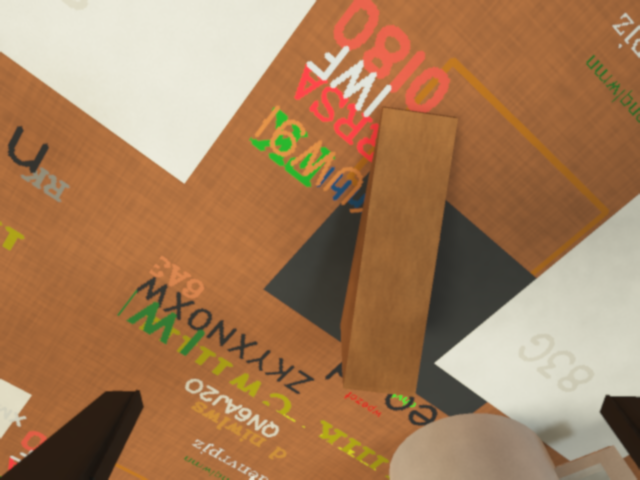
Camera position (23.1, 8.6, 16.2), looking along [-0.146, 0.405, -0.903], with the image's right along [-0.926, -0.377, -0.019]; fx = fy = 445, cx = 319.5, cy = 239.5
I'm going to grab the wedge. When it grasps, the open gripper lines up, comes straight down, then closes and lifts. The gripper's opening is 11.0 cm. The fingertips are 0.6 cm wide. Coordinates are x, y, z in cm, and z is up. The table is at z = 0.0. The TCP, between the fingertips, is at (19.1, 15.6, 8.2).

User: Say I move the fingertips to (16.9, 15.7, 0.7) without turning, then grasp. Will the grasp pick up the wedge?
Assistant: Yes
